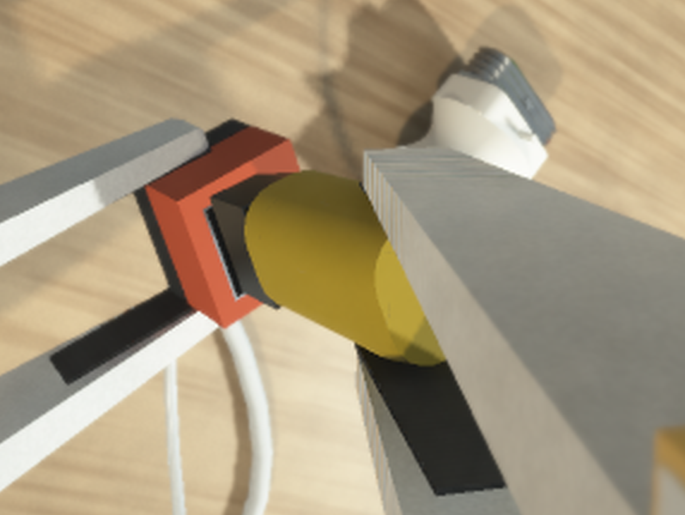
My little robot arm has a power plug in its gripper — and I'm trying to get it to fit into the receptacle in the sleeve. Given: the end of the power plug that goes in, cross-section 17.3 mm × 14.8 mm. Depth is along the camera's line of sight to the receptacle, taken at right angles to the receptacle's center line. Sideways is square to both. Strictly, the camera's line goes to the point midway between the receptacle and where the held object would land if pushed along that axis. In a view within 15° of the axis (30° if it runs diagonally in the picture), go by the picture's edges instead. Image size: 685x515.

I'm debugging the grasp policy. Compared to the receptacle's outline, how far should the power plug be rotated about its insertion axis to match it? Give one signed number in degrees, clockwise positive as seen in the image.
-3°
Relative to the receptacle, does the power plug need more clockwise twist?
No.
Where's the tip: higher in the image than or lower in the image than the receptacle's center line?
higher
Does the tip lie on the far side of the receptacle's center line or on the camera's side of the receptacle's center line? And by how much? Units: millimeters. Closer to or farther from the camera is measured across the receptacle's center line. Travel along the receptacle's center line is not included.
camera's side, 7.5 mm
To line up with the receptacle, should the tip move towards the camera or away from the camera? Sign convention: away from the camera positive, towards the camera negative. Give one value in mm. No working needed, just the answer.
7.5
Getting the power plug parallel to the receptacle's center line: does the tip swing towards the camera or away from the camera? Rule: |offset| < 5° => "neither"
towards
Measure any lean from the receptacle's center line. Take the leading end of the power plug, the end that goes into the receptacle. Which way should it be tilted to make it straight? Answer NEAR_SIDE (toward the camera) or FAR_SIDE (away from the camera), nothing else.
NEAR_SIDE
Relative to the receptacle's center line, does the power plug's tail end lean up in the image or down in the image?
up
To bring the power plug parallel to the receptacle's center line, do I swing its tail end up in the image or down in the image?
down
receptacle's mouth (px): (257, 232)
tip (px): (264, 224)
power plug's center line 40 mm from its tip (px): (383, 267)
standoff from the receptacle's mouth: 12.4 mm
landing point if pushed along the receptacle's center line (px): (230, 207)
